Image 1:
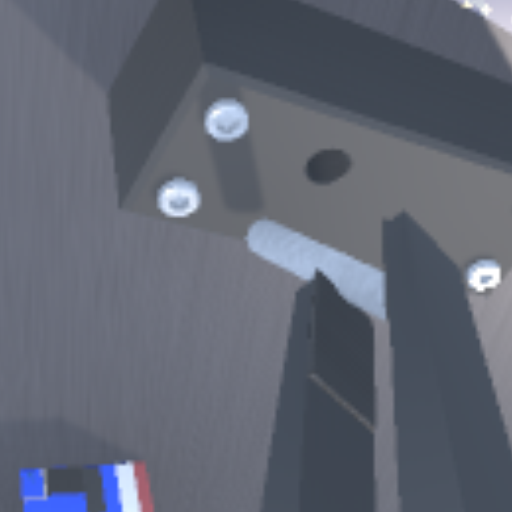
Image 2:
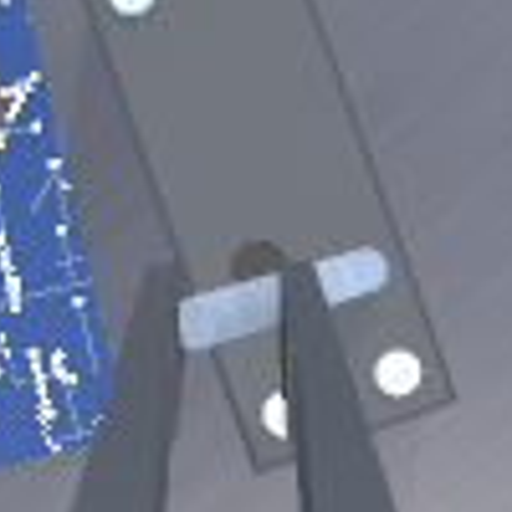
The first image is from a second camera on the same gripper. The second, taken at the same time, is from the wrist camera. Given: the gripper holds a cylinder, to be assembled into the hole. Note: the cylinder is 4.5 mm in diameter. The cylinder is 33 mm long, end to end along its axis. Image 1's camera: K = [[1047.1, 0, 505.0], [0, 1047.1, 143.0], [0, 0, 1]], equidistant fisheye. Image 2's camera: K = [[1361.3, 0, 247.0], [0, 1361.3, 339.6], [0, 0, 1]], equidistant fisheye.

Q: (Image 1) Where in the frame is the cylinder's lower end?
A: (263, 236)
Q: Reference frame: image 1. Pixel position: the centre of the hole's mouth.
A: (328, 167)
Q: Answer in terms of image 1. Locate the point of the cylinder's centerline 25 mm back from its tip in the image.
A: (370, 289)
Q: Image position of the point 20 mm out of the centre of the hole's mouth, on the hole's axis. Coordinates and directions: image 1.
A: (369, 287)
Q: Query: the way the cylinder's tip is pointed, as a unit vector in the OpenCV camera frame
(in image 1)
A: [-0.64, -0.15, 0.75]
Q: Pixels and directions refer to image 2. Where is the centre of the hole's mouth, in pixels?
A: (258, 267)
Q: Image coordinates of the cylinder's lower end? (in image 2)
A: (368, 269)
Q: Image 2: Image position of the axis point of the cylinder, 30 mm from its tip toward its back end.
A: (213, 317)
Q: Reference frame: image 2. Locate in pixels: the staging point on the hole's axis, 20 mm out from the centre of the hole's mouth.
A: (263, 266)
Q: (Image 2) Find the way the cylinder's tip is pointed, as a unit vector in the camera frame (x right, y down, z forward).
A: [0.53, -0.19, 0.83]
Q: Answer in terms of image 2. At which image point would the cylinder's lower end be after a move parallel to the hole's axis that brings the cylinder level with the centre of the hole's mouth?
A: (365, 269)
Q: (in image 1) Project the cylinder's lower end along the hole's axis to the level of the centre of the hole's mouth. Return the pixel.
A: (258, 219)
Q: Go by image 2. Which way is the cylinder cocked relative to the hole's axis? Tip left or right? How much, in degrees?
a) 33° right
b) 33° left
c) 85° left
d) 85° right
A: a
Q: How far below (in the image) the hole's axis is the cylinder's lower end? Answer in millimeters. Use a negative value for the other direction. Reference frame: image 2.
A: 0
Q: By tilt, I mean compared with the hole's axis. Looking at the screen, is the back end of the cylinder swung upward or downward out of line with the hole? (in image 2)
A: downward
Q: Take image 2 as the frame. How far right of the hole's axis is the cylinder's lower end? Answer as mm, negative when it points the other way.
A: 12
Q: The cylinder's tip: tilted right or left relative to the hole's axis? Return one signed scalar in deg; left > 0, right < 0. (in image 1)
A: 24
